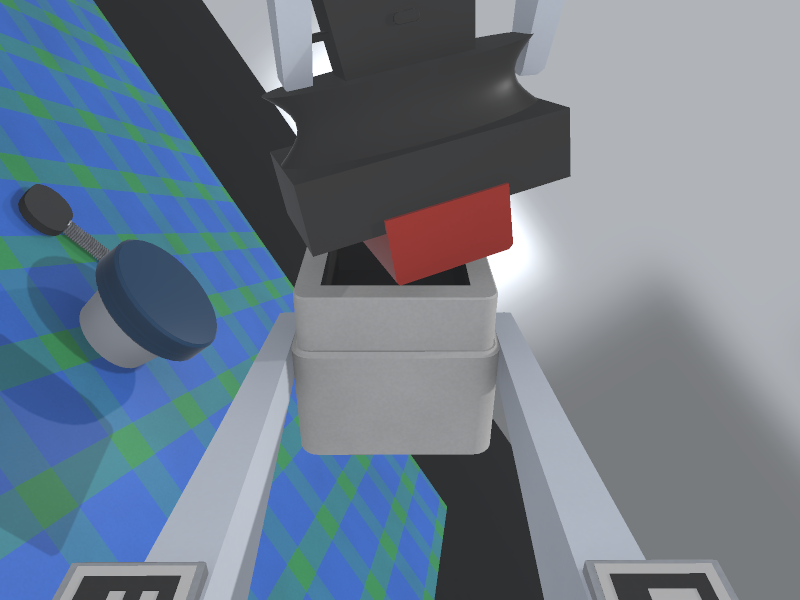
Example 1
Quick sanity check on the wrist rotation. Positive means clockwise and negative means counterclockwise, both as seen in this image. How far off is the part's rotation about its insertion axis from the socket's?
-20°
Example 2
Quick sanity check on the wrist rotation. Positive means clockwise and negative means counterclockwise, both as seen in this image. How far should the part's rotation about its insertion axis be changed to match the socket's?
20°
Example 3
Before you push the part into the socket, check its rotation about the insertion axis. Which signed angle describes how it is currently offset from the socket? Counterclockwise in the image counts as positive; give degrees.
+20°
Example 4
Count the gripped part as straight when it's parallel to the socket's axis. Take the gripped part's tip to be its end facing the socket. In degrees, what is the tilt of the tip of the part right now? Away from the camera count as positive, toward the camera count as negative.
+2°
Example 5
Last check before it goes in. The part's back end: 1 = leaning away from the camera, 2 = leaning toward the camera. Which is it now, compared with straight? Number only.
2
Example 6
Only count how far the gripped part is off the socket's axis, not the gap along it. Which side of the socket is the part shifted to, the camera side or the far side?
The camera side, 4 mm.
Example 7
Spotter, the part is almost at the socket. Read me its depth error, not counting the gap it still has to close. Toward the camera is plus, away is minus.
+4 mm
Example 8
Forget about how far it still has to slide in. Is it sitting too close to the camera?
Yes
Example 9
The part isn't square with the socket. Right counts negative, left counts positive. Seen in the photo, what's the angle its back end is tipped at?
9°
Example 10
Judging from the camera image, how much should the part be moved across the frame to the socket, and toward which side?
9 mm toward the left
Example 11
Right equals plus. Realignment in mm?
-9 mm
